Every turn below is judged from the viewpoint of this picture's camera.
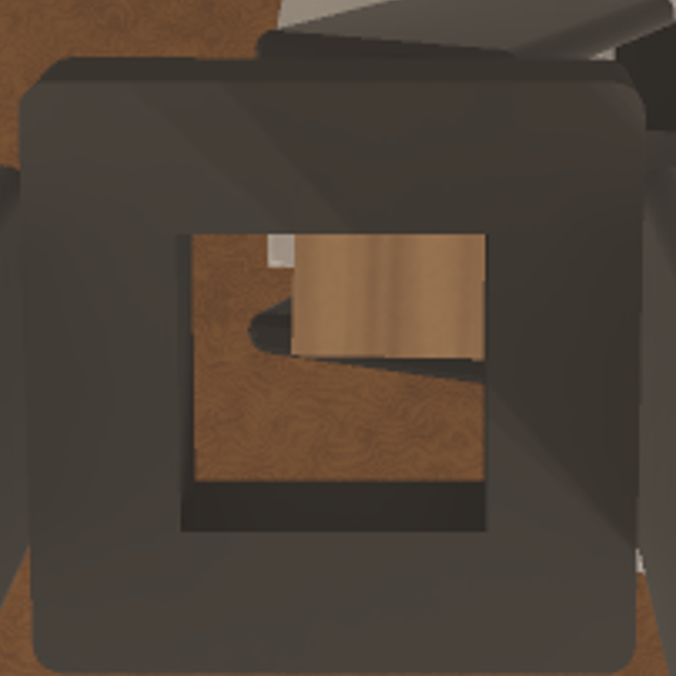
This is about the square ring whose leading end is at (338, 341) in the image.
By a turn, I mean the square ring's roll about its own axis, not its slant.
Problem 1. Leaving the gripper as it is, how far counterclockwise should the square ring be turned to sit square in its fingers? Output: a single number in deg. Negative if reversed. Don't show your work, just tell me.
0.0
